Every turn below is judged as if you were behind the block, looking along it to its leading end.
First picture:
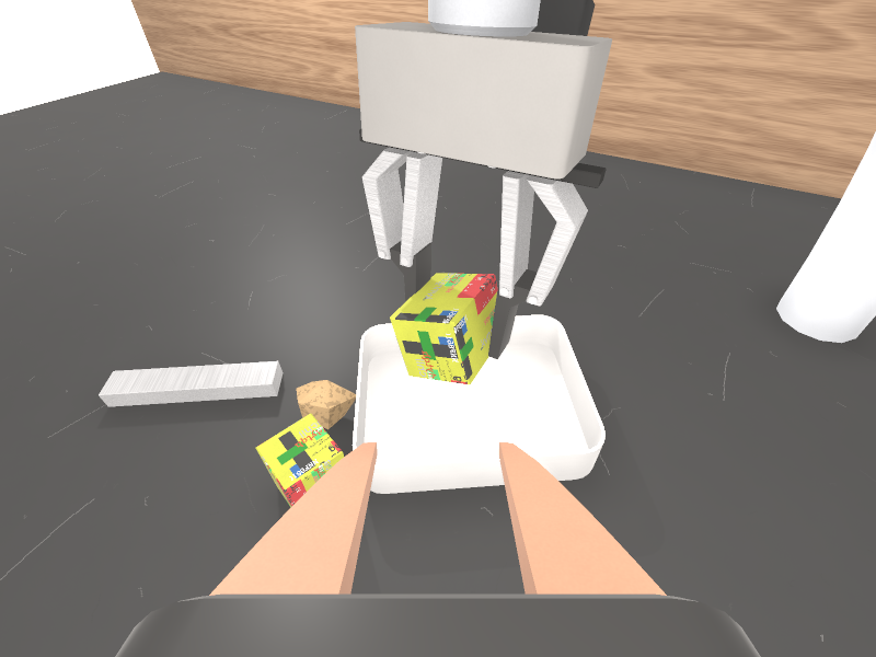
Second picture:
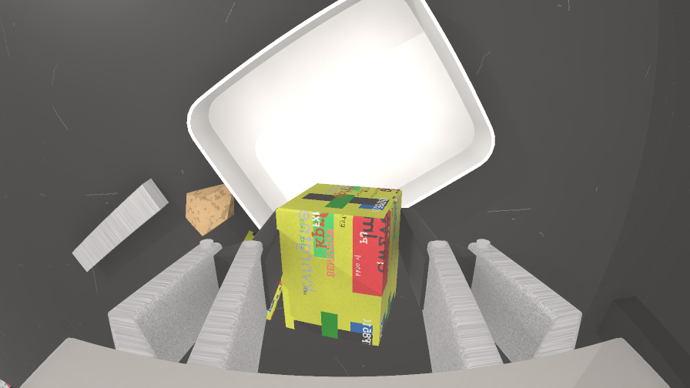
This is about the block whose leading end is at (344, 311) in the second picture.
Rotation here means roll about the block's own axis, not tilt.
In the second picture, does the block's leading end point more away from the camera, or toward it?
away
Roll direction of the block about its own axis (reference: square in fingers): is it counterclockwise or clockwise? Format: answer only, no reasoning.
clockwise
